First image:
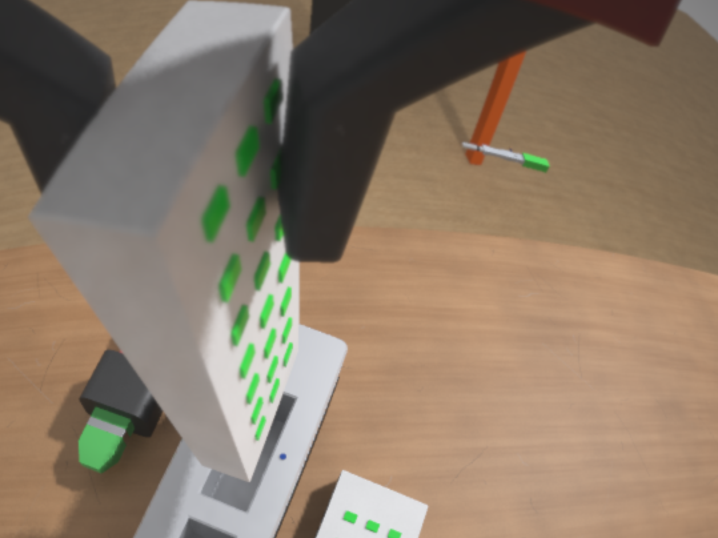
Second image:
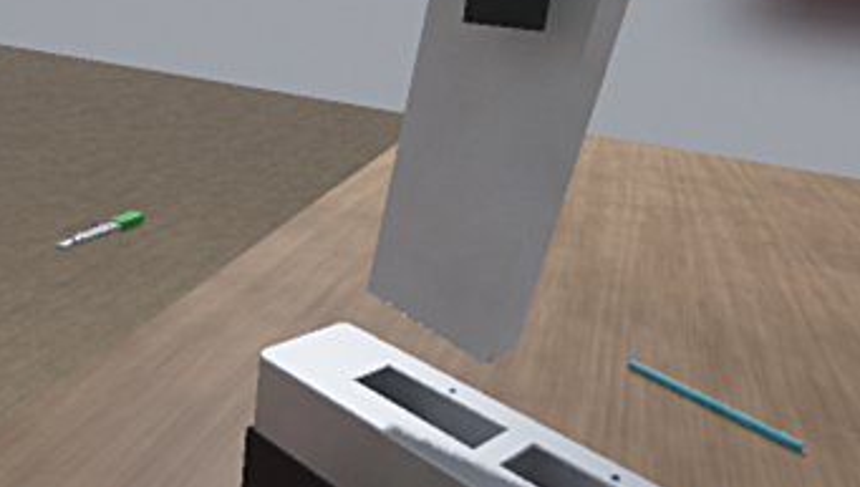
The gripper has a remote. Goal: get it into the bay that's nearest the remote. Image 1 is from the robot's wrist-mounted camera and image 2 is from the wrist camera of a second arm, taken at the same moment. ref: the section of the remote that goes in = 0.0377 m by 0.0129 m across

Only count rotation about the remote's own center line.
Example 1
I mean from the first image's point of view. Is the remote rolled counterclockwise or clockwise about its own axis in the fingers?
clockwise
